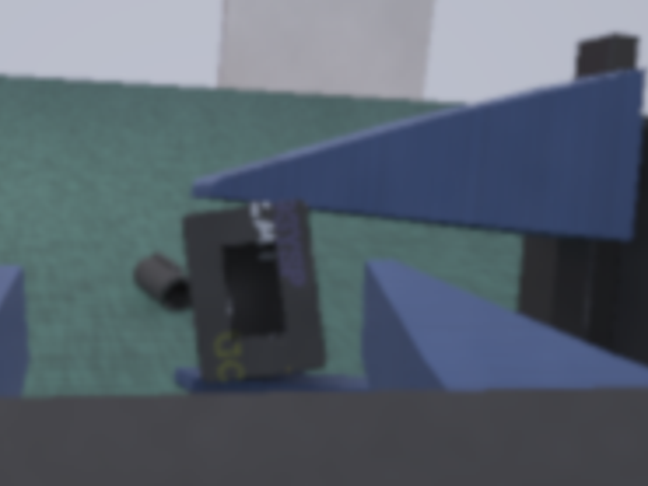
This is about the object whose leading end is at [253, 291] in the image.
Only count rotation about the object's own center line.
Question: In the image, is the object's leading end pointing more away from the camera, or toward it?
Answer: toward
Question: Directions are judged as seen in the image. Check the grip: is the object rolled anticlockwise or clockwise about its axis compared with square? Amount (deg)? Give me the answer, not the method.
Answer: anticlockwise, 12°
